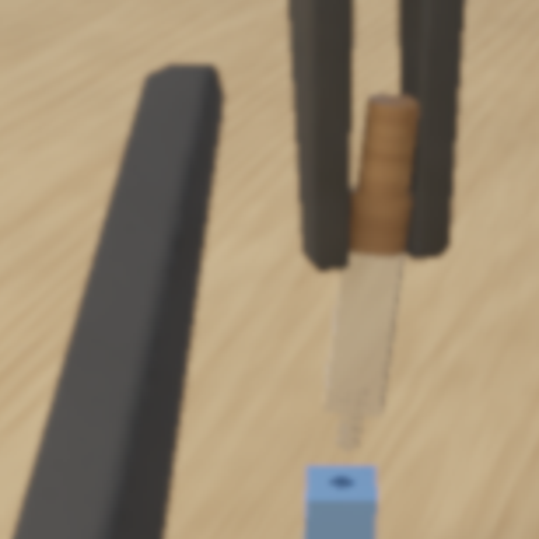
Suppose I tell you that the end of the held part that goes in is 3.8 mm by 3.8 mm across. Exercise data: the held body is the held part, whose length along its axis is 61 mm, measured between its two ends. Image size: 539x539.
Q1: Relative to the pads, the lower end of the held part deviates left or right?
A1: left
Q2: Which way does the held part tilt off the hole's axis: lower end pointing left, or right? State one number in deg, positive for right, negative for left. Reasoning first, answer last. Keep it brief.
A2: Lower end at (347, 445)
50 mm back along its center line: (384, 167)
If it were straight, that would be at (363, 161)
The difference has a component of 21.7 px right
At about 6.38 px/mm, that's 21.7 / 6.38 = 3.4 mm
Its tail end leans asin(3.4 / 50) = 4° that way, so its lower end points left
Final answer: -4
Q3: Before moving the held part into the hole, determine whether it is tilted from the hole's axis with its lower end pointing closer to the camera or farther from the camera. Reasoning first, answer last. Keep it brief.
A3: If it were straight, the held part would be seen about 62° from end-on
It's seen about 60° from end-on
Its tail end leans 62 - 60 = 2° closer to the camera, so its lower end points farther from the camera
Final answer: farther
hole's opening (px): (341, 482)
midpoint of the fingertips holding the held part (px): (376, 260)
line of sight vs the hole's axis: 61 deg
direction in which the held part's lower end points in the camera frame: [-0.17, 0.93, 0.32]
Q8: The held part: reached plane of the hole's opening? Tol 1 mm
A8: no
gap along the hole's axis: 7.6 mm
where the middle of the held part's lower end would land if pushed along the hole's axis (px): (345, 486)
